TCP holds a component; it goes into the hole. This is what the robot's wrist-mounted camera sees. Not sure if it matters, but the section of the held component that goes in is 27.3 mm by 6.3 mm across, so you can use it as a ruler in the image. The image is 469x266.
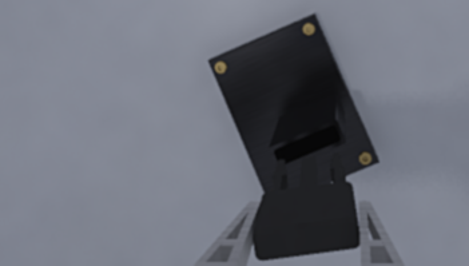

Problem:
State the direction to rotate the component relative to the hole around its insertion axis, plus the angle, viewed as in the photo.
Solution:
counterclockwise, 16°
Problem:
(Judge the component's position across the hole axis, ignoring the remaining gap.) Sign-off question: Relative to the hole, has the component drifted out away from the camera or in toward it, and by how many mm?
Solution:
Out away from the camera, 3.4 mm
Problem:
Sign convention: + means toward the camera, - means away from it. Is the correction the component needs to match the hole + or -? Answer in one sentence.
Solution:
The correction is +.
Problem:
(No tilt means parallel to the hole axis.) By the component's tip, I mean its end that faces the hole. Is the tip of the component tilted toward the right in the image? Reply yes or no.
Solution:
no
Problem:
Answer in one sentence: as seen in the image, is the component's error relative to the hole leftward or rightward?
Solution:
Its error is rightward.
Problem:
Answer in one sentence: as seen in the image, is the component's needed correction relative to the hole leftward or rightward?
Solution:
Its needed correction is leftward.
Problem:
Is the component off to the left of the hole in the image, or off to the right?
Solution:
It's off to the right.
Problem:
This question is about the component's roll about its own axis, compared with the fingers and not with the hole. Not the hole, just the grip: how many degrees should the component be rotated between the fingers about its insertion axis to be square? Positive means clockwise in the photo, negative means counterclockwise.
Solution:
5°
